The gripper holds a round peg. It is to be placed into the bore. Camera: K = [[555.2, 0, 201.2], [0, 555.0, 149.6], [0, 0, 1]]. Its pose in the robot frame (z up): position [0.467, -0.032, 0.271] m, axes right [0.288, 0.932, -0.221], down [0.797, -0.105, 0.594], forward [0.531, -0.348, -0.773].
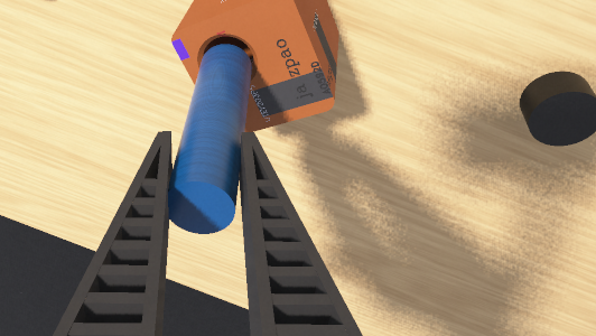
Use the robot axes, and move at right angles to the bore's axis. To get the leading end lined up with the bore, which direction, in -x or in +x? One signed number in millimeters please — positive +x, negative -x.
-1.1
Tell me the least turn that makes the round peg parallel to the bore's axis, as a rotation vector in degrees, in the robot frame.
[5, -2, 0]
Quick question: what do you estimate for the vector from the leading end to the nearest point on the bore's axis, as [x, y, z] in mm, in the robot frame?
[-1.1, 0.4, 0.0]
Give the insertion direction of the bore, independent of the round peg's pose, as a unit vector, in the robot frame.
[0.00, 0.00, -1.00]
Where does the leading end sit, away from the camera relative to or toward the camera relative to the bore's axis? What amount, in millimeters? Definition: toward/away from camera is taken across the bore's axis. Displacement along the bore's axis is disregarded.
away, 1.1 mm
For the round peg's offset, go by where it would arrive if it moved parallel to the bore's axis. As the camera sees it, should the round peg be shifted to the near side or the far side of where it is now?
the near side
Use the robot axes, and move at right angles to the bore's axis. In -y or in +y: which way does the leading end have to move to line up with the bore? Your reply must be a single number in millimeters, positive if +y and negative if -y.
0.4
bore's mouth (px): (227, 62)
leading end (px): (226, 67)
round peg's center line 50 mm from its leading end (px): (212, 139)
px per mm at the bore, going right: 2.4
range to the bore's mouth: 23.2 cm
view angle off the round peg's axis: 30°
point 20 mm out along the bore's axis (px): (217, 86)
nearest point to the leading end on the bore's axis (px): (226, 64)
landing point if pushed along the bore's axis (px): (227, 64)
